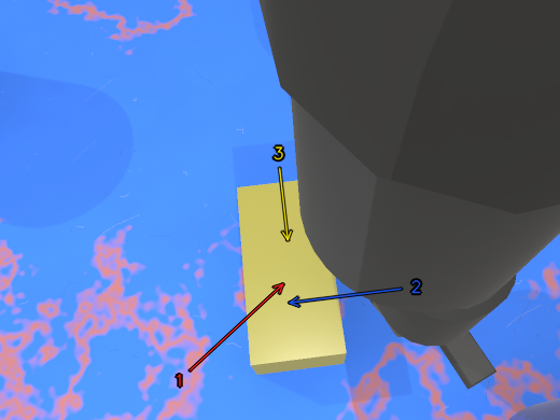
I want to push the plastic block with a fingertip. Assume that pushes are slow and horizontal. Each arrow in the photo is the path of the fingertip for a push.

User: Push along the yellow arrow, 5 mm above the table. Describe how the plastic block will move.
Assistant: It slides along with almost no turn.
